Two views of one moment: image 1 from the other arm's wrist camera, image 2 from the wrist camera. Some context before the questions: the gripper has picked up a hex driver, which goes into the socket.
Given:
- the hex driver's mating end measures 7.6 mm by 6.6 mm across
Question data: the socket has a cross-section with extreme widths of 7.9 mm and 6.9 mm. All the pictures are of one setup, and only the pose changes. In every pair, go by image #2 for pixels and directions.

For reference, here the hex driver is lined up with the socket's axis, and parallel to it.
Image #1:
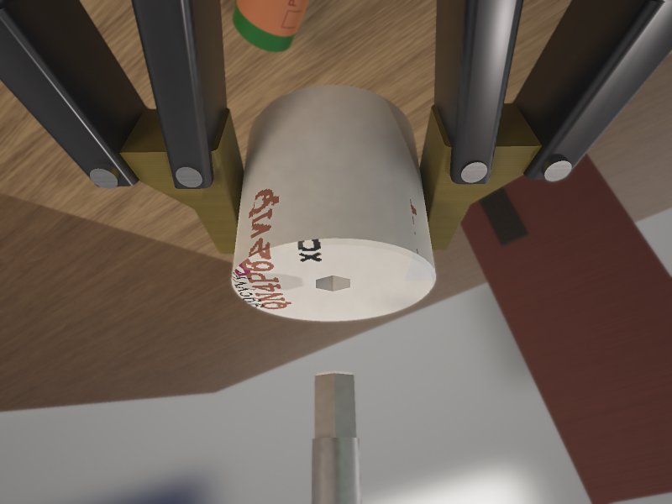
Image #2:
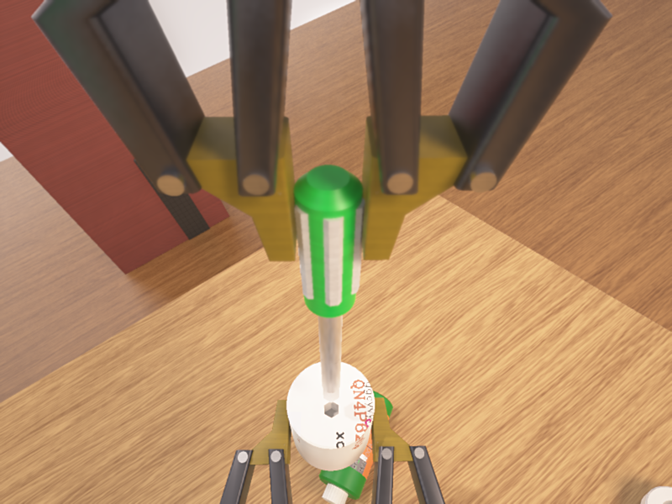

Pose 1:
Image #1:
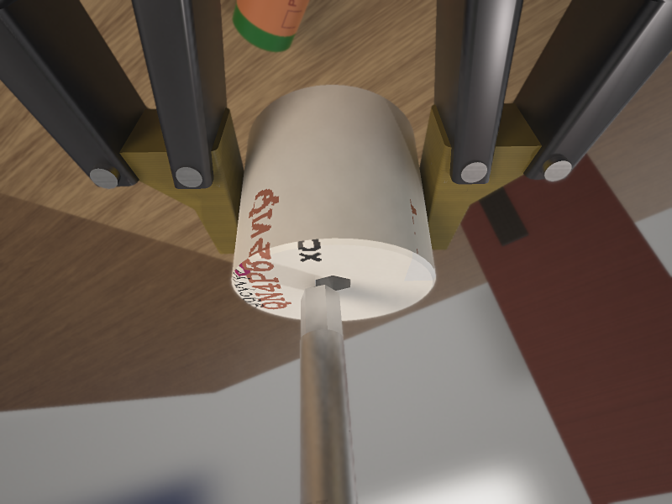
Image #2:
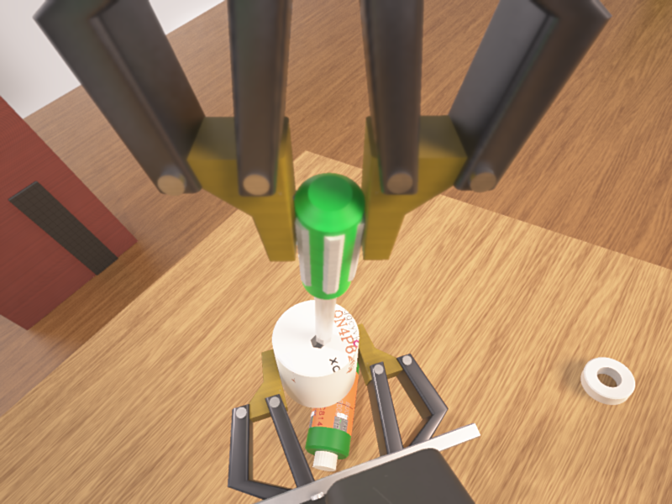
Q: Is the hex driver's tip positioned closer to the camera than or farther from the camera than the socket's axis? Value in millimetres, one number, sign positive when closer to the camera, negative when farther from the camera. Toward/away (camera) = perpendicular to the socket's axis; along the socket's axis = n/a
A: -1
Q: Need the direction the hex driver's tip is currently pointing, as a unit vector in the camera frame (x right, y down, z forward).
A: [-0.04, 0.46, 0.89]

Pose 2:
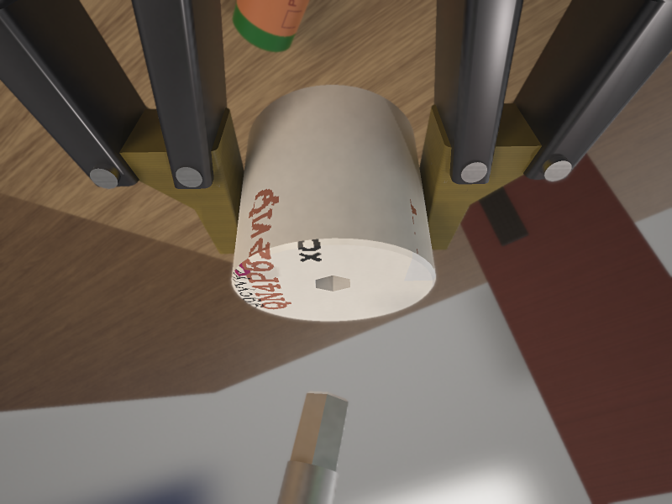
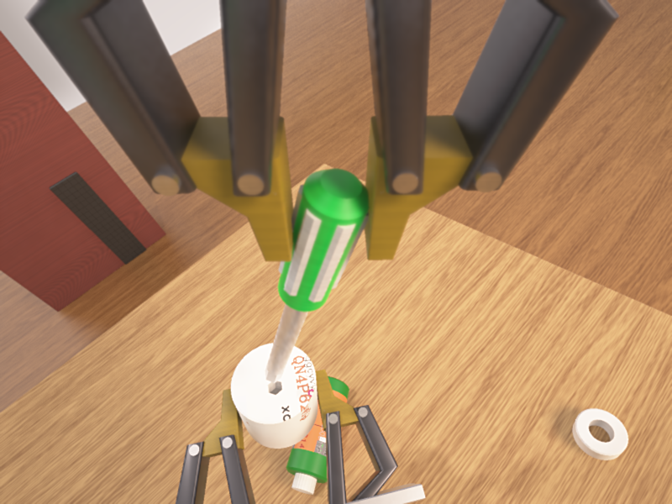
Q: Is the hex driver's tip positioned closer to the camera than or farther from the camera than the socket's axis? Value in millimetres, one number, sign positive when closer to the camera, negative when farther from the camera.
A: 4
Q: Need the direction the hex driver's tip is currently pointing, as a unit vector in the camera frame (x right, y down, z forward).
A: [-0.25, 0.60, 0.76]
